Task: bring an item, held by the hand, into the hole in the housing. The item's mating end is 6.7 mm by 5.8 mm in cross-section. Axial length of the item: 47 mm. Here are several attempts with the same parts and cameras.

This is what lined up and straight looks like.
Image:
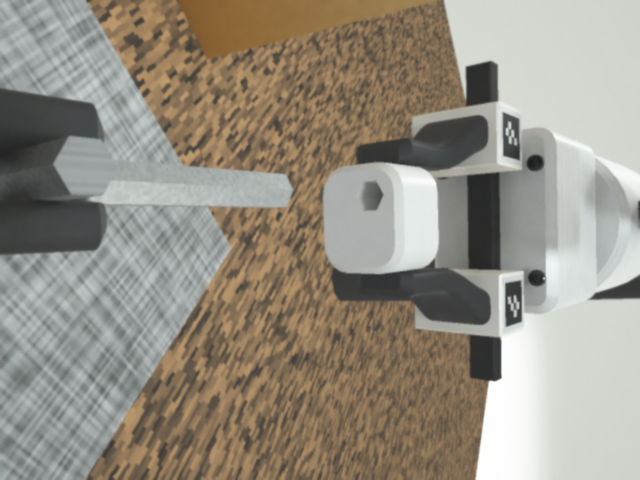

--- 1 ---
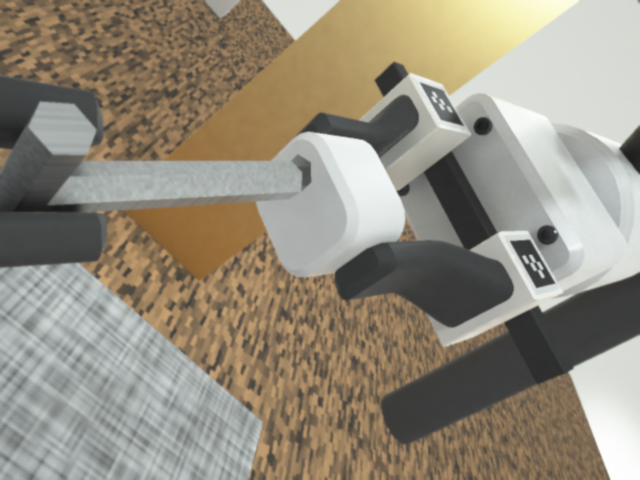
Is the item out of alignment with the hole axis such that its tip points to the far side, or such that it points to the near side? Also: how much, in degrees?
3 deg to the near side
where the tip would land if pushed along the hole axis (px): [311, 181]
